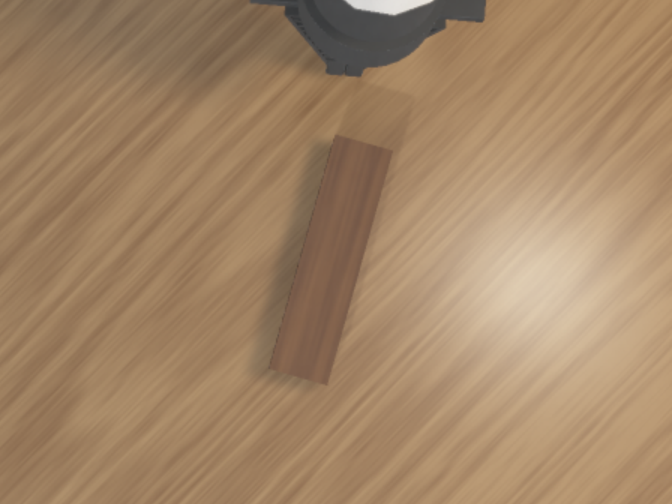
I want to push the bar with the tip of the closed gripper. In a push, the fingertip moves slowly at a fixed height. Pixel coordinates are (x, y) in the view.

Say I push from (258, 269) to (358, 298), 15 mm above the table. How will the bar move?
It slides, and turns counterclockwise by about 40° (seen from above).
